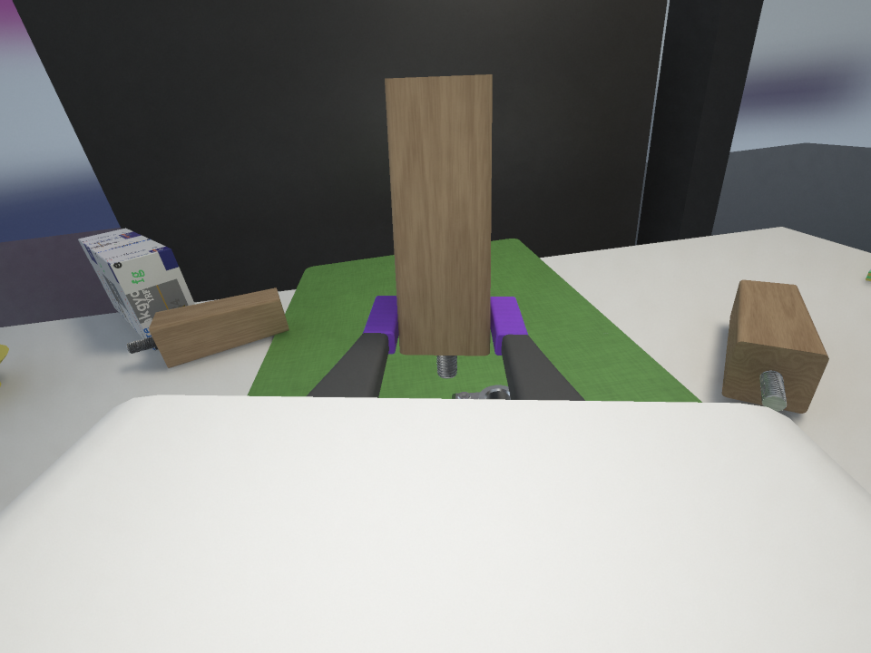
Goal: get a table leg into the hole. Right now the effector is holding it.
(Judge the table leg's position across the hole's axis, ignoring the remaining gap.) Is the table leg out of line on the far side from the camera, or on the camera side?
On the far side from the camera, 3.5 mm.

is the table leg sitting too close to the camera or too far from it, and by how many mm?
too far from the camera, 3.5 mm

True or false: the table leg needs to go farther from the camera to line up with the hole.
False

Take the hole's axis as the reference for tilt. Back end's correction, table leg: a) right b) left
b

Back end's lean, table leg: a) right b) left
a

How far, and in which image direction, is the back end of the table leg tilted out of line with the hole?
4.2° to the right

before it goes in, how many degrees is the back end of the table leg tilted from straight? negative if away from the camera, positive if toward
+3.0°

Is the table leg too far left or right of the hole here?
left

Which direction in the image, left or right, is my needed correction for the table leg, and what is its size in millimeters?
Right, 19.3 mm
